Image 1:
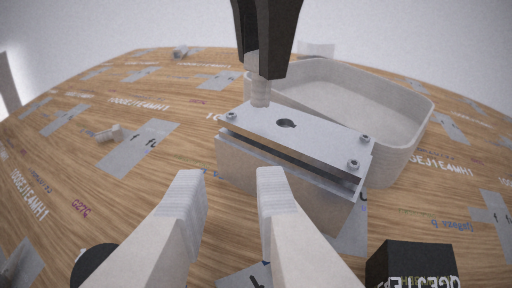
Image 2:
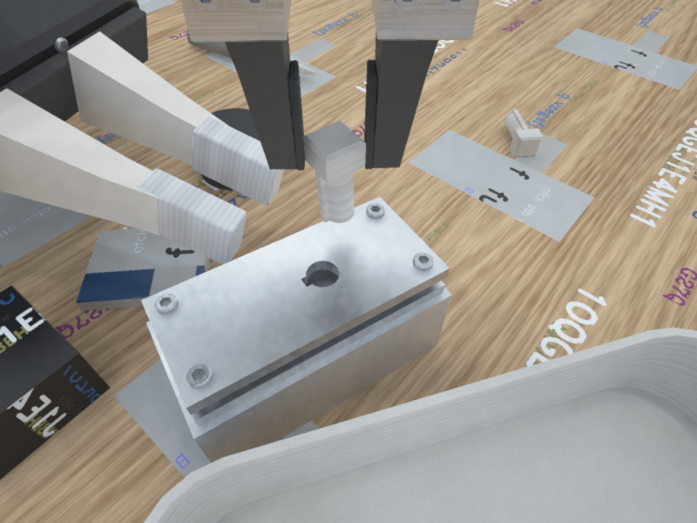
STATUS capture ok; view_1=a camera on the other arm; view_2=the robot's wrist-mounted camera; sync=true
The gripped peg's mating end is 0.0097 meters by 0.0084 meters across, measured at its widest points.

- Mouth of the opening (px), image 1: x=285, y=122
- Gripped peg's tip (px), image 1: x=258, y=104
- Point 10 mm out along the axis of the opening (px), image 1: x=286, y=105
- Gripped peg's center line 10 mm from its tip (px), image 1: x=260, y=85
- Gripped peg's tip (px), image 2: x=339, y=213
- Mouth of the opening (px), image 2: x=322, y=273
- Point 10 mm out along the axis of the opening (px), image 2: x=321, y=250
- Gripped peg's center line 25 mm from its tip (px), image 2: x=333, y=141
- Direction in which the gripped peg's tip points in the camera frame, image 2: [0.05, 0.61, 0.79]
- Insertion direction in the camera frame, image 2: [-0.01, 0.64, 0.77]
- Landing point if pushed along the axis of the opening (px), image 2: x=340, y=238
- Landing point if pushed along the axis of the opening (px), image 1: x=258, y=122
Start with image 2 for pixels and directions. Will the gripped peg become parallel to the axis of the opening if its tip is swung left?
Yes
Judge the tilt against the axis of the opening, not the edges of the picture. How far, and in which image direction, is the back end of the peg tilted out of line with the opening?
3° to the left
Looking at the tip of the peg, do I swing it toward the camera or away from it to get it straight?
Toward
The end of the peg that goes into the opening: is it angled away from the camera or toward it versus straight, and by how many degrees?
Away from the camera, 2°
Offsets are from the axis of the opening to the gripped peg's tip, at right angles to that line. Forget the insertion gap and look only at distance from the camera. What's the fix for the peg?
Move it toward the camera.
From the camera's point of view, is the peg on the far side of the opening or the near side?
The far side
